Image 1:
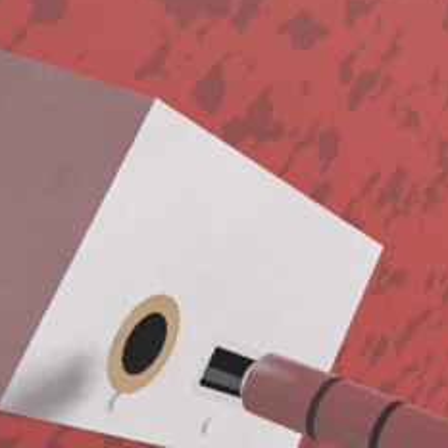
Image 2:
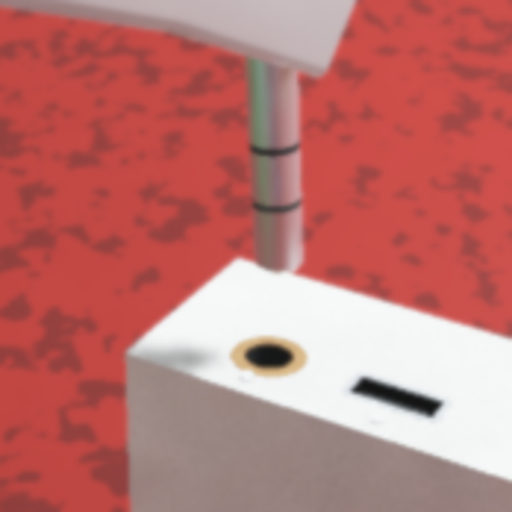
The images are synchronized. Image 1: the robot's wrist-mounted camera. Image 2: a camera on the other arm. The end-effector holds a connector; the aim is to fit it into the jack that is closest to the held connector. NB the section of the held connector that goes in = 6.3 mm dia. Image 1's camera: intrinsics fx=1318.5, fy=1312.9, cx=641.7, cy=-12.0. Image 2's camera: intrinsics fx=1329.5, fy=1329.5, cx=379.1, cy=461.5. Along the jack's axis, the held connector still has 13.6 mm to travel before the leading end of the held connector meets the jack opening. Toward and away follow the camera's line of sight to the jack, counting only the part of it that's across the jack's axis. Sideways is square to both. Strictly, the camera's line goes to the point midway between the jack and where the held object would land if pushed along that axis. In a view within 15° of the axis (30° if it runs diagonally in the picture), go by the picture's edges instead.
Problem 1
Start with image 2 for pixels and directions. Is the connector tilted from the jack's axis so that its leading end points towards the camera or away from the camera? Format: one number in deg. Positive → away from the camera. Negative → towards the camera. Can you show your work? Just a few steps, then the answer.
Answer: If it were straight, the connector would be seen about 62° from end-on
It's seen about 64° from end-on
Its back end leans 64 - 62 = 2° away from the camera, so its leading end points towards the camera
Answer: -2
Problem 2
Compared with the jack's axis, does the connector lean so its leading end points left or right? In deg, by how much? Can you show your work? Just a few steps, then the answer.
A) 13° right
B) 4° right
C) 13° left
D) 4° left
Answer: Leading end at (278, 267)
20 mm back along its center line: (272, 119)
If it were straight, that would be at (285, 122)
The difference has a component of 12.6 px left
At about 8.19 px/mm, that's 12.6 / 8.19 = 1.5 mm
Its back end leans asin(1.5 / 20) = 4° that way, so its leading end points right
Answer: B
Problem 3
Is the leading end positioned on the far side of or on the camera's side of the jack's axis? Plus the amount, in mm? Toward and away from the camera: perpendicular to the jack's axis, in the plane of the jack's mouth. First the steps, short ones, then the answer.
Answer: Image 2: leading end at (278, 267), jack at (269, 356)
Image 1: leading end at (256, 379), jack at (144, 343)
Let g be the gap along the axis, d the offset away from image 2's camera, and s the offset to the right in image 2
s ≈ 0.7 mm
In image 2 it looks 11.7 mm out along the axis: 0.85 g + 0.53 d = 11.7
In image 1 it looks -0.7 mm across the axis (down is positive): -0.89 d - 0.46 s = -0.7
Solving: g = 13.5 mm, d = 0.4 mm
Answer: far side, 0.4 mm
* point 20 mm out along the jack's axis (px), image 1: (303, 406)
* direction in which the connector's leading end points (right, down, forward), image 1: [-0.90, -0.19, 0.40]
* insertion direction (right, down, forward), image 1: [-0.92, -0.23, 0.33]
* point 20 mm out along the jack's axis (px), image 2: (274, 224)
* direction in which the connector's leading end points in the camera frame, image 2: [-0.01, 0.82, 0.57]
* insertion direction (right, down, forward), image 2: [-0.09, 0.80, 0.59]
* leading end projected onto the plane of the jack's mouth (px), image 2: (274, 355)
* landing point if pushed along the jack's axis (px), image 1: (150, 338)
